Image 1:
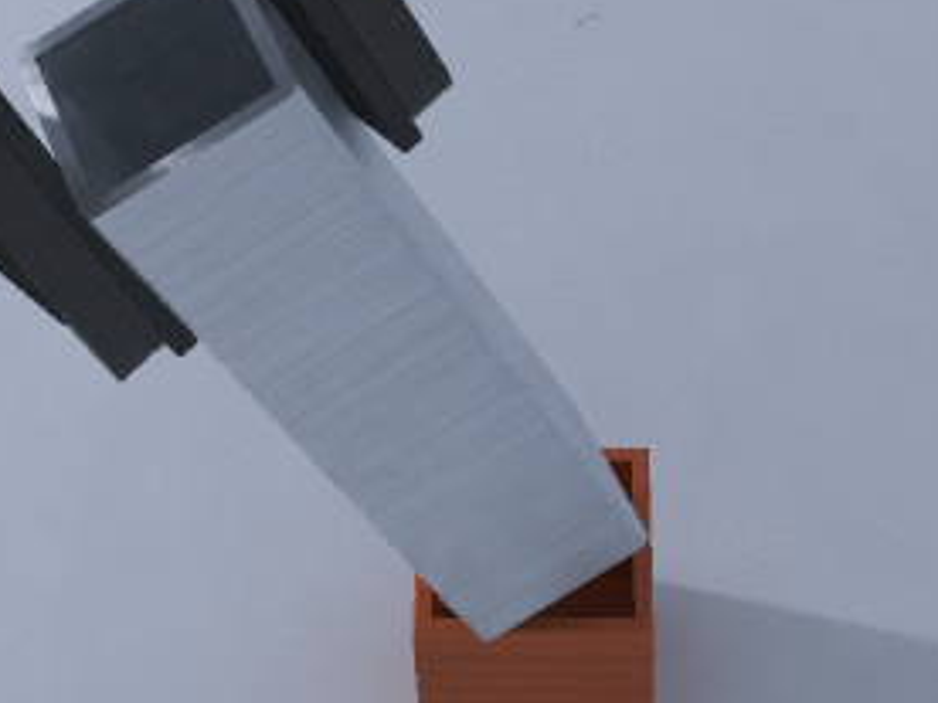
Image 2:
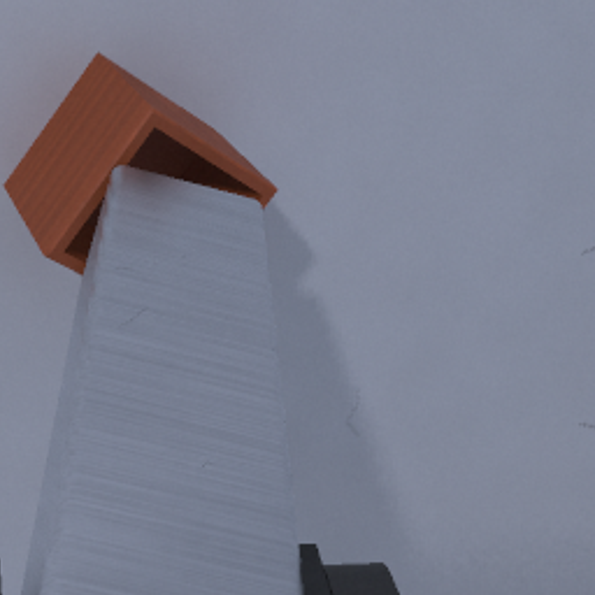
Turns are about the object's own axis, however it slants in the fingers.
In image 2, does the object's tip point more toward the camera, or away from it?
away

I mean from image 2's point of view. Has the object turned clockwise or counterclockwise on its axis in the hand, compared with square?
clockwise
